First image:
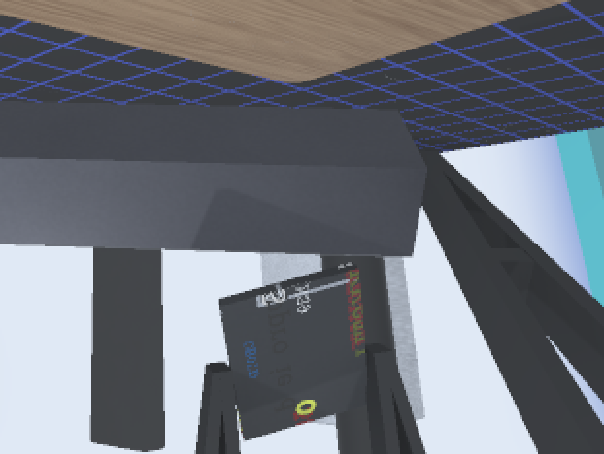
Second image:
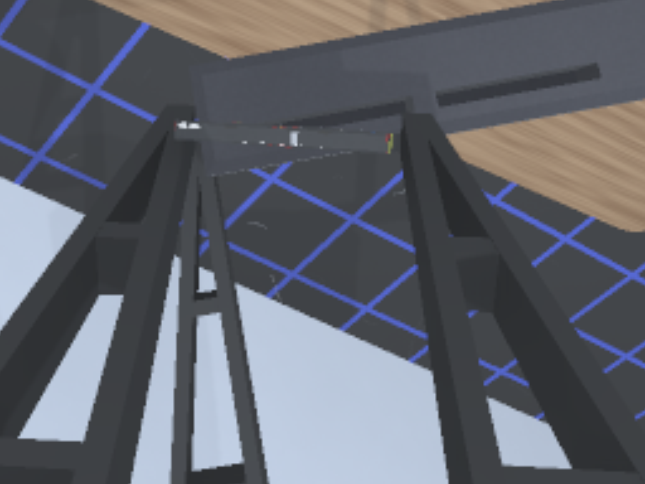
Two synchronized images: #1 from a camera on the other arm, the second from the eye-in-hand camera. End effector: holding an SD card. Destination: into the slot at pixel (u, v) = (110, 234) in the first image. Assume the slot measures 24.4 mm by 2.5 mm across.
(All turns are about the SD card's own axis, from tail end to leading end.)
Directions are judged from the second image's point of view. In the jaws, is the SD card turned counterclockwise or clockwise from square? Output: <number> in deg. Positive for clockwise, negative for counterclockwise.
2
